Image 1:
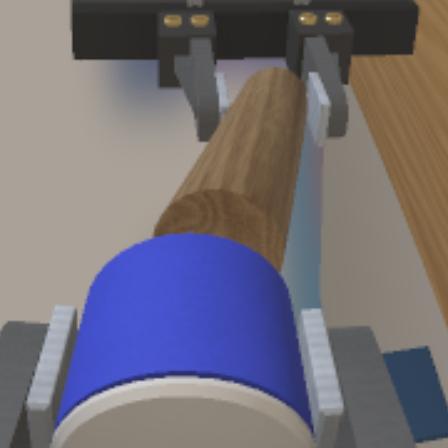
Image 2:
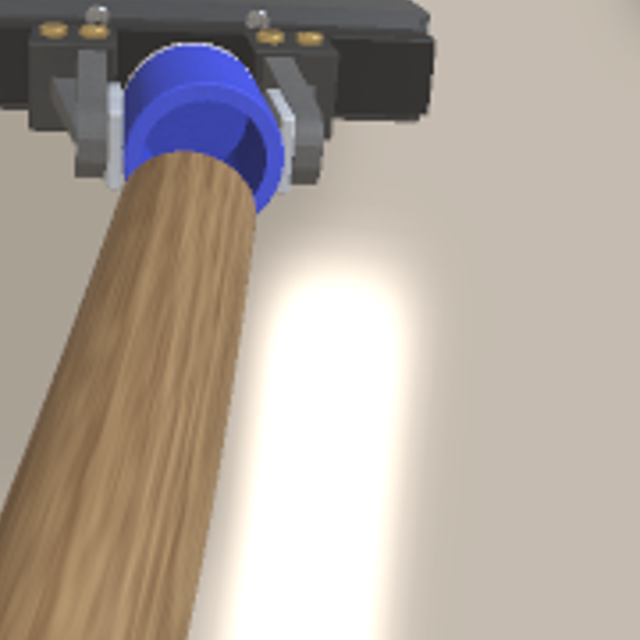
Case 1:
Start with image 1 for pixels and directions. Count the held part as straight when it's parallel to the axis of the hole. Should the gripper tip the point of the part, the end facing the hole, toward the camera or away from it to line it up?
Away from it

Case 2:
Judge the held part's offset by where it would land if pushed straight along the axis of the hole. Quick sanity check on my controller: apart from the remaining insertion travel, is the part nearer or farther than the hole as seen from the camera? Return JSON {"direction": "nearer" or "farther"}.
{"direction": "farther"}

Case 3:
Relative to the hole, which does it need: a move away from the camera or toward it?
toward

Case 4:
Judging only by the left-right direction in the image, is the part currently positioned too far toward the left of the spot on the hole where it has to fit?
No

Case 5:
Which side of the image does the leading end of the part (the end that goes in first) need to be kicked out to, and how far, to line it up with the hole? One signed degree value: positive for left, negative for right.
-10°
